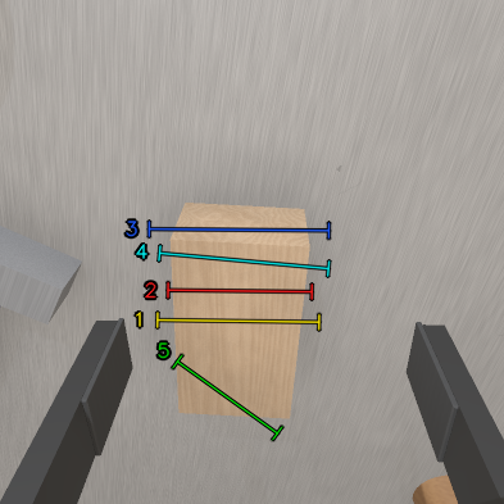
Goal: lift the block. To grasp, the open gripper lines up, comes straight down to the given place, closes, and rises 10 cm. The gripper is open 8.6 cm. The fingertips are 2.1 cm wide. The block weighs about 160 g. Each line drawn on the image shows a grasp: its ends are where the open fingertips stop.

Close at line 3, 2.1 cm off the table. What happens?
It's held firmly, and lifts cleanly.
